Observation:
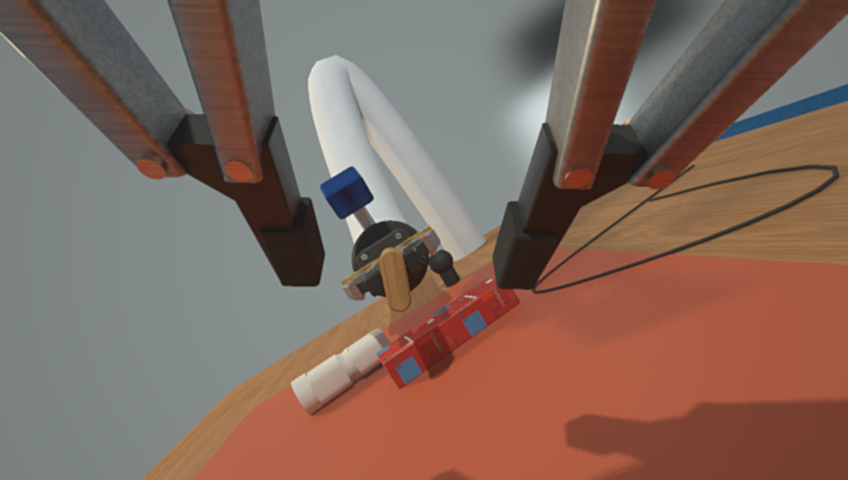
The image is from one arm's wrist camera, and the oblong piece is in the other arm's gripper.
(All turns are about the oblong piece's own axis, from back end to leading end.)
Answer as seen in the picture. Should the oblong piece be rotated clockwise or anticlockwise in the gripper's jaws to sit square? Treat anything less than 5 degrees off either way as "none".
Anticlockwise
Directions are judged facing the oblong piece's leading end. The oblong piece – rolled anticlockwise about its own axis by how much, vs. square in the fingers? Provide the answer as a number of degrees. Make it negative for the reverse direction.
-21
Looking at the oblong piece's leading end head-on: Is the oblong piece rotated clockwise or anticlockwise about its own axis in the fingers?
Clockwise
